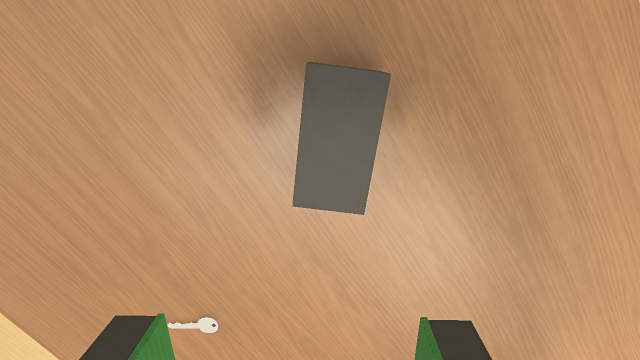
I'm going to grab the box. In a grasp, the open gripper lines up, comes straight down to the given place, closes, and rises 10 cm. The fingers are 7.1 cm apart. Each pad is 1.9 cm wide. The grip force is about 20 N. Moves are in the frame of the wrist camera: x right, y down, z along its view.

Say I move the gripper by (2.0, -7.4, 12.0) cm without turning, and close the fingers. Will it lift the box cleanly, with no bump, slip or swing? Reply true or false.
true

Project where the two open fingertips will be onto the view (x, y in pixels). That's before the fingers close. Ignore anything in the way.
(284, 138) and (391, 138)

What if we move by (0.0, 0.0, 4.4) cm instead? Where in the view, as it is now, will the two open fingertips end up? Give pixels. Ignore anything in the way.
(218, 286) and (383, 288)

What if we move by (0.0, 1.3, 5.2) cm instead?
(225, 309) and (381, 311)

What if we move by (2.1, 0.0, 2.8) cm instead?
(262, 300) and (450, 302)

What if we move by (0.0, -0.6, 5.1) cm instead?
(224, 267) and (381, 269)

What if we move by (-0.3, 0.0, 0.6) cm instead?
(171, 327) and (401, 331)

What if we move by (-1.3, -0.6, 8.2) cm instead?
(218, 252) and (347, 254)
